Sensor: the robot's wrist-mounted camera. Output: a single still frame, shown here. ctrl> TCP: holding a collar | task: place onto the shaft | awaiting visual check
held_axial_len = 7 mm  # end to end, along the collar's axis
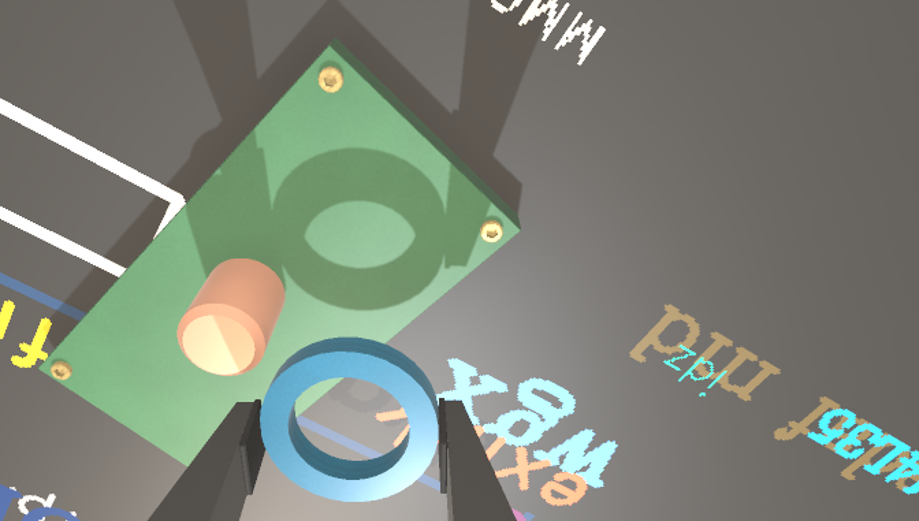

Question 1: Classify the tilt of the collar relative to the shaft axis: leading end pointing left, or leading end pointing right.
Right

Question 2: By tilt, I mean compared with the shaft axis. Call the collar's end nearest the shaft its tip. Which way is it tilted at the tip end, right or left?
right

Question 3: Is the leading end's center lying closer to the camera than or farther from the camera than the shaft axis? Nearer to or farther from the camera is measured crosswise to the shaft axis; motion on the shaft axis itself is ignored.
Farther

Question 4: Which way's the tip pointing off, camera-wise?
Away from the camera.
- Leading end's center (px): (353, 412)
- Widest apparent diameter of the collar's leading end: 172 px
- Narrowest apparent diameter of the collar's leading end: 144 px
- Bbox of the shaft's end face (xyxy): [182, 315, 254, 374]
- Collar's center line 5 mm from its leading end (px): (350, 425)
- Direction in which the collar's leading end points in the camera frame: [0.04, -0.35, 0.93]
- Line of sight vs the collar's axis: 36°
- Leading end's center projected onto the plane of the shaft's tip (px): (355, 398)
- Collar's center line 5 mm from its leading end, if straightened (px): (350, 426)
